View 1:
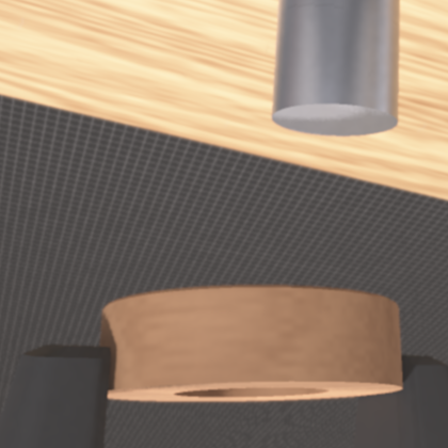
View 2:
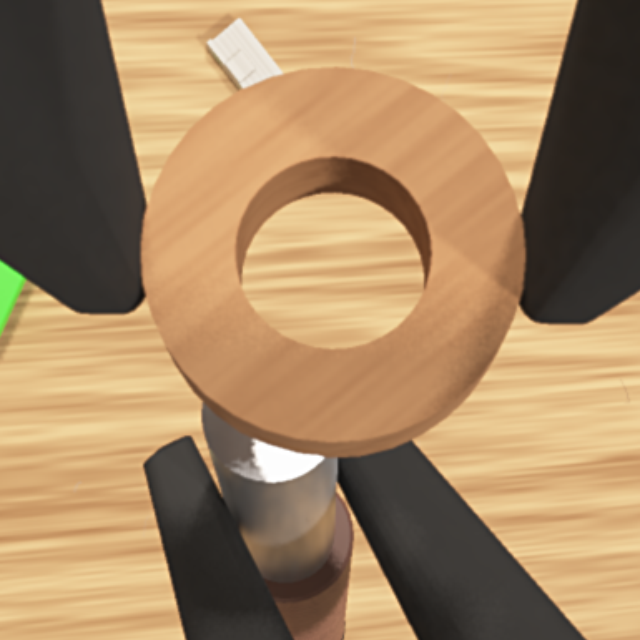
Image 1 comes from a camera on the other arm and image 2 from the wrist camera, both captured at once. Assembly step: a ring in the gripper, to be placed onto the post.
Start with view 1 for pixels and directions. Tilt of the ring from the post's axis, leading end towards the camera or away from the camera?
away
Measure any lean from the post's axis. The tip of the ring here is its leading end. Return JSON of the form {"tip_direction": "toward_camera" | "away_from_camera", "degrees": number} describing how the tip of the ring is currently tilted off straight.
{"tip_direction": "away_from_camera", "degrees": 6}
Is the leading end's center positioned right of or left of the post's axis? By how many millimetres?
left, 8 mm
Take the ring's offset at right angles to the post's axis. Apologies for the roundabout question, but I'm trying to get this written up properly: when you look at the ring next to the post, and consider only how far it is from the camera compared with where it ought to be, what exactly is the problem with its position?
It's too far from the camera
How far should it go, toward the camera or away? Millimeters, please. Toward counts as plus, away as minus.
+3 mm
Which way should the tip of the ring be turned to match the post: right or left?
Right
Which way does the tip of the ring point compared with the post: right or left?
Left
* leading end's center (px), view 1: (253, 310)
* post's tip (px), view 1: (334, 121)
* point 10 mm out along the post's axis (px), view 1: (331, 205)
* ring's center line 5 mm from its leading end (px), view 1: (252, 356)
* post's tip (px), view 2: (270, 414)
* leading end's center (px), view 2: (332, 282)
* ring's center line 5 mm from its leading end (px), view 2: (333, 265)
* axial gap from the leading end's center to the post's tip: 22 mm
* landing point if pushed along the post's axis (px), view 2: (331, 364)
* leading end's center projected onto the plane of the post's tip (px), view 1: (264, 123)
